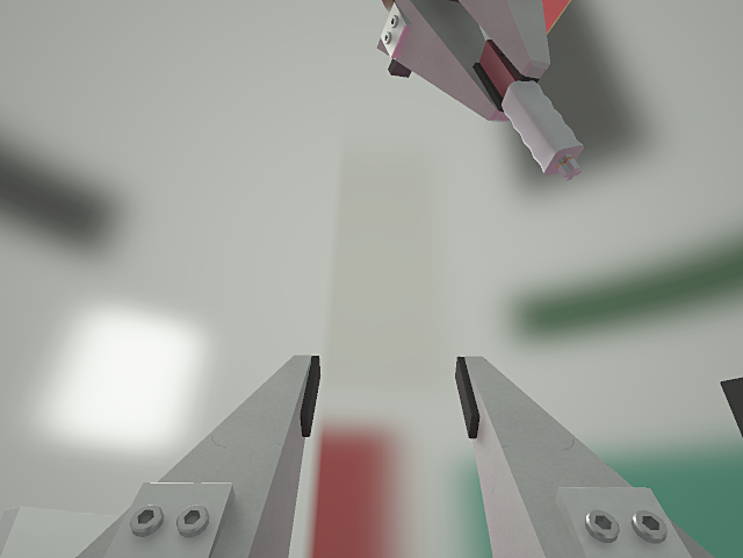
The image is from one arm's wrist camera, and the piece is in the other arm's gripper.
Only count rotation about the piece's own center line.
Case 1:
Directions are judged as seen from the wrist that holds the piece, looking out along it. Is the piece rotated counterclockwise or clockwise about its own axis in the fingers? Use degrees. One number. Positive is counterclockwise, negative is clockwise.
-16

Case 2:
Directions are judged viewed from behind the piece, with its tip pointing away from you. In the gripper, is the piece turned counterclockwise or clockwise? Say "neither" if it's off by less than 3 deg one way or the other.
clockwise

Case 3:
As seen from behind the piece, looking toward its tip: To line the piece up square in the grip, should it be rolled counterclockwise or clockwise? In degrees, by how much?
counterclockwise, 16 deg
